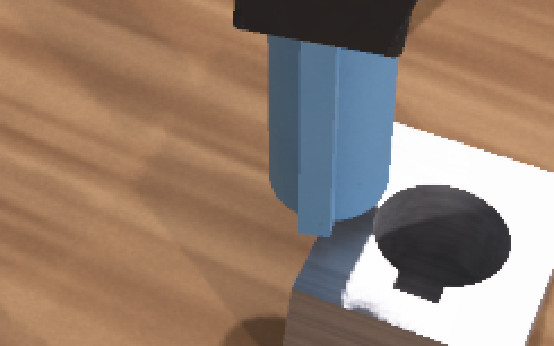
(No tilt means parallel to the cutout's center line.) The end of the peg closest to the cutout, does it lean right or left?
It leans right.
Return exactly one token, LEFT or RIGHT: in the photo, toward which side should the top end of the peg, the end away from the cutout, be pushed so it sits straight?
RIGHT
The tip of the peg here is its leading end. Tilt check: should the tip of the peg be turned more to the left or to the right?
left
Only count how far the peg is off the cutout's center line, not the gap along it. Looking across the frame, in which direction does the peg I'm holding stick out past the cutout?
To the left.
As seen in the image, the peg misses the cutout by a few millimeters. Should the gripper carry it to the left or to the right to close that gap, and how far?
To the right, 16 mm
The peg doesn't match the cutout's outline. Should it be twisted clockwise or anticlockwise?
clockwise
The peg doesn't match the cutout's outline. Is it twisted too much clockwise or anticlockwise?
anticlockwise
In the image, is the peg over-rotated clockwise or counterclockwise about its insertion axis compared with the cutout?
counterclockwise
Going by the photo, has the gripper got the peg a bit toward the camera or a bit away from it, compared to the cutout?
A bit away from the camera, 4 mm.
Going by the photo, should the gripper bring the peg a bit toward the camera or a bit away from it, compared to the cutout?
A bit toward the camera, 4 mm.
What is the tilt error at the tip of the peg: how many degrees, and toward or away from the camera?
6° away from the camera
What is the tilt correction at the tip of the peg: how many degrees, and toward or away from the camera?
6° toward the camera
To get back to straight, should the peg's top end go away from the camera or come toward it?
Away
